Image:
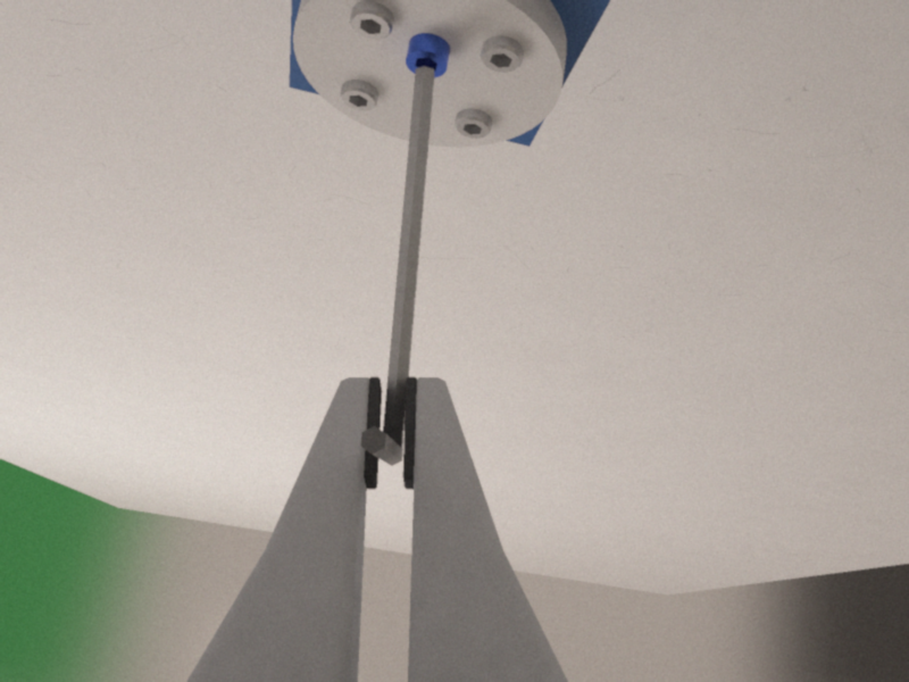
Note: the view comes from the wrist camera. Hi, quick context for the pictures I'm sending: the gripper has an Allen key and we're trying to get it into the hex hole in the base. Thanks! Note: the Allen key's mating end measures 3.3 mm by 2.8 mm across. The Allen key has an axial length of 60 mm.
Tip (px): (425, 70)
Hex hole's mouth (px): (426, 64)
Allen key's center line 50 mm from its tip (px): (396, 393)
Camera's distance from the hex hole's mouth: 13.9 cm
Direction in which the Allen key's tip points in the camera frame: [0.07, -0.98, 0.20]
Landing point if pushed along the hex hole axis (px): (427, 61)
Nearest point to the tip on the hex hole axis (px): (424, 73)

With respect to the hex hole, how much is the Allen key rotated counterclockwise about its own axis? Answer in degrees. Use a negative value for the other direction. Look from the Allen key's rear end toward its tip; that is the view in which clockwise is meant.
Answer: 12

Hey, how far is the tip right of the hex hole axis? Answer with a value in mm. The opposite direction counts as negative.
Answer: 0.0

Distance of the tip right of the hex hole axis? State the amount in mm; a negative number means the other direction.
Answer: 0.0

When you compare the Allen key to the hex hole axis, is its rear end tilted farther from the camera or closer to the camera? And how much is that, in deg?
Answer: Farther, 7°

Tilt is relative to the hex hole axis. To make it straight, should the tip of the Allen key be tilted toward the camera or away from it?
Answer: The tip should be tilted 7° away from the camera.

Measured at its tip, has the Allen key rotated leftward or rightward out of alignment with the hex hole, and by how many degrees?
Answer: Leftward, 5°

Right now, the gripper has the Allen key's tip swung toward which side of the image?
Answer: Left

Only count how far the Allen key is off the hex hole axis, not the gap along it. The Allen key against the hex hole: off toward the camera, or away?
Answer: toward the camera

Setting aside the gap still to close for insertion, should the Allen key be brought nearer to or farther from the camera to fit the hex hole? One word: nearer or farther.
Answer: farther
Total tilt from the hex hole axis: 8°
